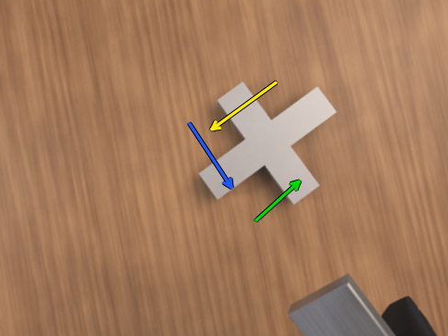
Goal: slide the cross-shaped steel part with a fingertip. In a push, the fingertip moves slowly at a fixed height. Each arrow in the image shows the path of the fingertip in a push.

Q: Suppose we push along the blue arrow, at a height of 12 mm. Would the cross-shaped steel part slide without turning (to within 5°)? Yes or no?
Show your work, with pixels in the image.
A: The push goes from (189, 123) to (231, 187).
In the image, it goes mostly down.
The center of mass is at (266, 143).
The push's line passes left of the center of mass.
Pushing down, left of the center of mass, turns it counterclockwise.
Answer: No
